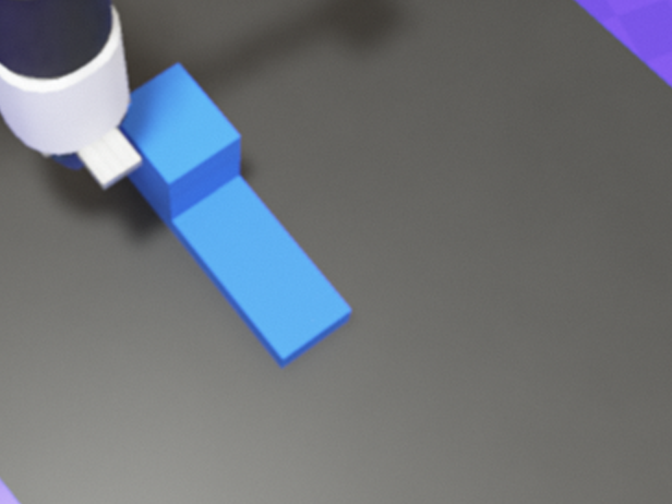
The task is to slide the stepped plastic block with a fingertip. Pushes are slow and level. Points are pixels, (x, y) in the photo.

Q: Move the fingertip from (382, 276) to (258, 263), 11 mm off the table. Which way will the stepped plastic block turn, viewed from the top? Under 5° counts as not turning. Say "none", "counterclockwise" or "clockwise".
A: clockwise
